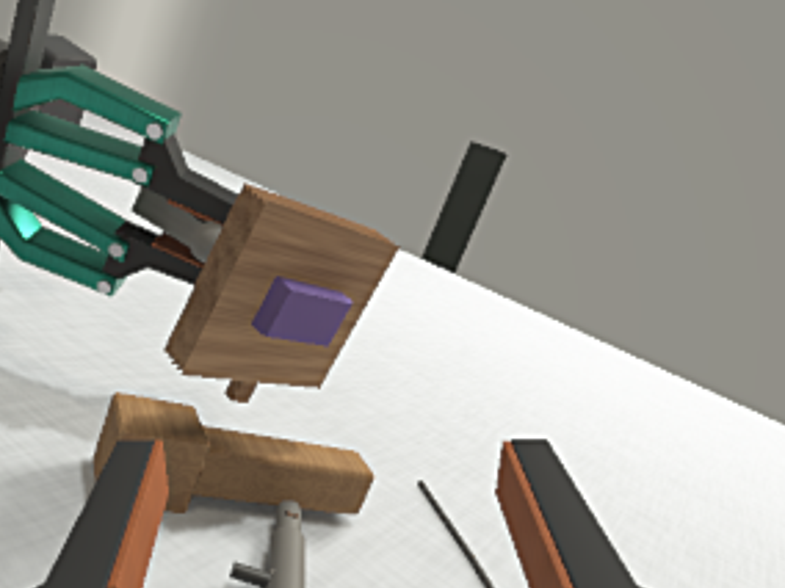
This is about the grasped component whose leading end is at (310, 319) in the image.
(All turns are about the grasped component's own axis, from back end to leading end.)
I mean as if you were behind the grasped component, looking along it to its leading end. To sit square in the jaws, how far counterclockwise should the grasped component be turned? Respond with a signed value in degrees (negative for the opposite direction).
-10
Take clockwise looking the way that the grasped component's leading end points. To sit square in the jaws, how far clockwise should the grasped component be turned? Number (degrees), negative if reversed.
10
